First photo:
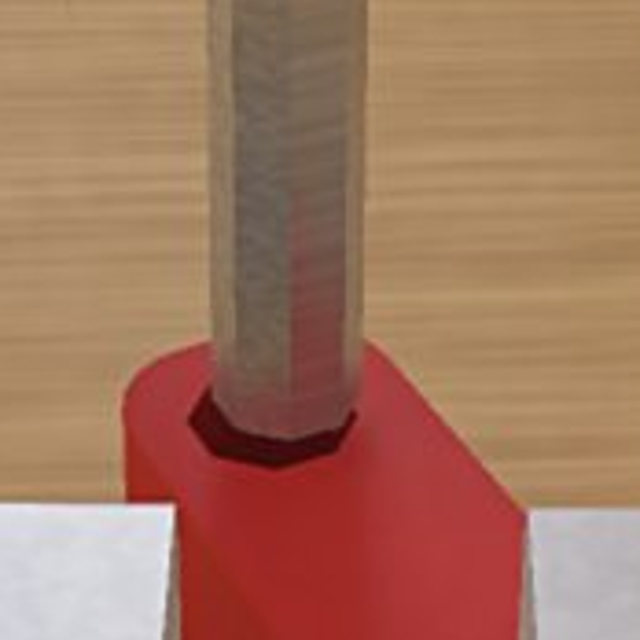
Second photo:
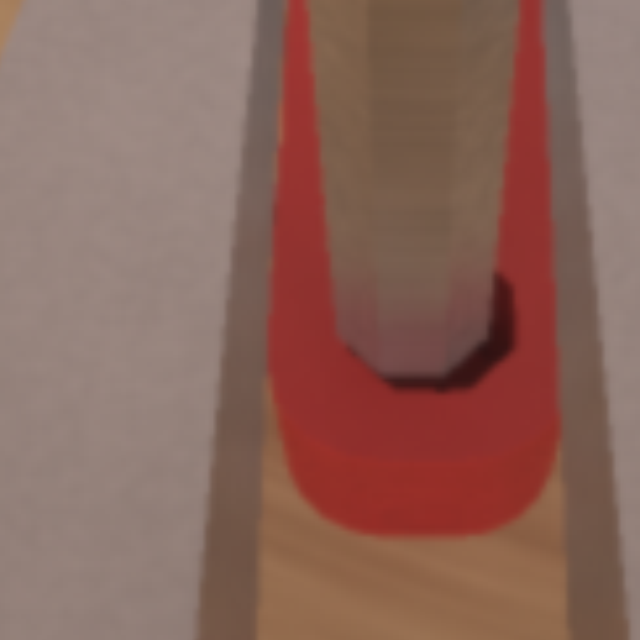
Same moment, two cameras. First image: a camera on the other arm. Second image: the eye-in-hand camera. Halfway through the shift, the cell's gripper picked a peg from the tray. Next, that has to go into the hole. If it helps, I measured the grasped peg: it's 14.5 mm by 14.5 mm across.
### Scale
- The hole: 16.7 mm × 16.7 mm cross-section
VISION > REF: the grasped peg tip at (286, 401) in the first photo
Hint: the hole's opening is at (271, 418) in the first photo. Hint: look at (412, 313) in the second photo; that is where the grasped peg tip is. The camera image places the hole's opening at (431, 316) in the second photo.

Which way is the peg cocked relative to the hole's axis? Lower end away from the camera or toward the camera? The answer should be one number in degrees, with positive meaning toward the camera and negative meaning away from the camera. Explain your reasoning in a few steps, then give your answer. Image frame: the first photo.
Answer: Lower end at (286, 401)
30 mm back along its center line: (287, 157)
If it were straight, that would be at (287, 157)
The difference has a component of 0.0 px away from the camera
At about 5.23 px/mm, that's 0.0 / 5.23 = 0.0 mm
Its back end leans asin(0.0 / 30) = 0° that way
So: 0
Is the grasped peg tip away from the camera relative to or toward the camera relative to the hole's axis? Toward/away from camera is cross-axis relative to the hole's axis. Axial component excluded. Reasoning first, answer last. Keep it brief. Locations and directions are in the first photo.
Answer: The first photo: lower end at (286, 401), hole at (271, 418)
The second photo: lower end at (412, 313), hole at (431, 316)
Let g be the gap along the axis, d the offset away from the first photo's camera, and s the offset to the right in the first photo
s ≈ 1.6 mm
In the first photo it looks 1.7 mm out along the axis: 0.81 g + 0.59 d = 1.7
In the second photo it looks 0.3 mm out along the axis: 0.41 g - 0.84 d + 0.37 s = 0.3
Solving: g = 1.4 mm, d = 1.0 mm
So: away
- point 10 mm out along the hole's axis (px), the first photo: (271, 339)
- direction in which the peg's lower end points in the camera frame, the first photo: [-0.03, 0.86, 0.51]
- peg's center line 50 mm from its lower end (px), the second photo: (413, 37)
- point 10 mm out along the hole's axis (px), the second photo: (432, 275)
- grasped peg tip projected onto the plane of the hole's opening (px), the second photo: (412, 318)
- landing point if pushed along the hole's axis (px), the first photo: (286, 412)
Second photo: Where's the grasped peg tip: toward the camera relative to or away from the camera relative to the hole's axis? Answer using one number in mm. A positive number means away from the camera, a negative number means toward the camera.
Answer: -0.2
